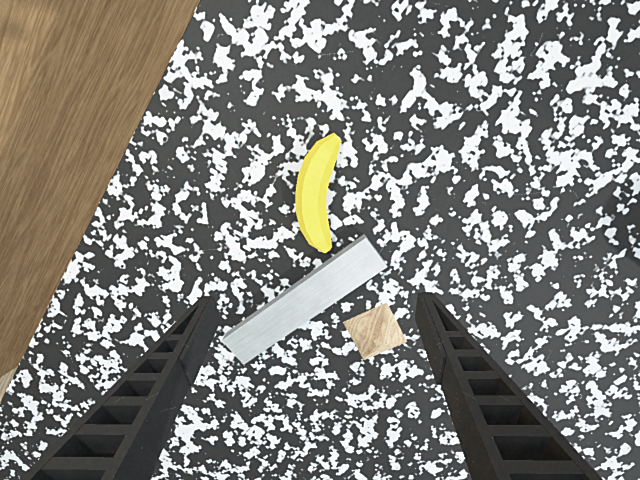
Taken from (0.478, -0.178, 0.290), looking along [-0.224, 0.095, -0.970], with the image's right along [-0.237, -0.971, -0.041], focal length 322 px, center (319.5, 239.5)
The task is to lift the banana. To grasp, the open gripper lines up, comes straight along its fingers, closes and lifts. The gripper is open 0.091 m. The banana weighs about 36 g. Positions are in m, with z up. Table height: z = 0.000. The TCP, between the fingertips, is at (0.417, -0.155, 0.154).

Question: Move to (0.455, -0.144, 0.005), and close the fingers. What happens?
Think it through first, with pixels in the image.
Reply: Open fingertips: (251, 198) and (353, 194)
Their height above the table: 0.005 m
Way in: clear.
The fingers overlap it by 0.021 m from their tips.
Width at the pads: 0.027 m
Once gripped, the pads press on it head-on.
Weight: about 36 g
Center of mass: (315, 195)
The pads can hold that.
Answer: It's held firmly, and lifts cleanly.

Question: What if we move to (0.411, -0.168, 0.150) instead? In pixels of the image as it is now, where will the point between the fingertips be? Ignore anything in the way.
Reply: (344, 308)

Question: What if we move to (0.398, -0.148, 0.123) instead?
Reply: (314, 315)

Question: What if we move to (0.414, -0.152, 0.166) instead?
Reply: (308, 327)

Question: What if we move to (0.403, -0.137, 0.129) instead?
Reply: (292, 316)
